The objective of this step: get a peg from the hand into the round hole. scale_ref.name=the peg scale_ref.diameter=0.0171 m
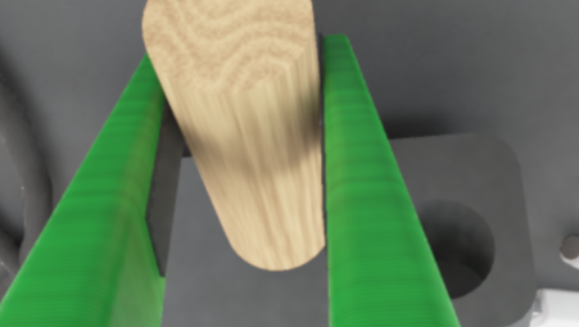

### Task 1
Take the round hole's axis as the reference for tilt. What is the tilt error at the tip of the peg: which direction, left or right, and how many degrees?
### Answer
Left, 4°
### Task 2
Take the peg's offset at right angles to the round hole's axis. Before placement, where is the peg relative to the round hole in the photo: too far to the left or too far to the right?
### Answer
It's too far to the left.
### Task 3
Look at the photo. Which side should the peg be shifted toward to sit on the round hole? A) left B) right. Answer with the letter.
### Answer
B
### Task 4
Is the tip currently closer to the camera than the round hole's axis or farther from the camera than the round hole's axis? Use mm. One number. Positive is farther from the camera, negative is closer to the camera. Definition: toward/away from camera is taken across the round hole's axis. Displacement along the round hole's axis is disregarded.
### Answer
6
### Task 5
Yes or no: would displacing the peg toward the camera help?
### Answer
Yes
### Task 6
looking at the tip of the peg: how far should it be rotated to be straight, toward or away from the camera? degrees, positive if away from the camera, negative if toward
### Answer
-5°
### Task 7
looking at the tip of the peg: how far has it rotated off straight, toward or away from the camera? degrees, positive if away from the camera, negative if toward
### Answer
+5°
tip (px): (278, 217)
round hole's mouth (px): (440, 248)
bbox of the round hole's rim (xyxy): [385, 199, 495, 300]
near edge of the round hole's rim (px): (454, 299)
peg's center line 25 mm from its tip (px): (262, 155)
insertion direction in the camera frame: [0.13, 0.46, 0.88]
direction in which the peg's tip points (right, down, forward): [0.04, 0.40, 0.92]
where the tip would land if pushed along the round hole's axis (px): (291, 247)
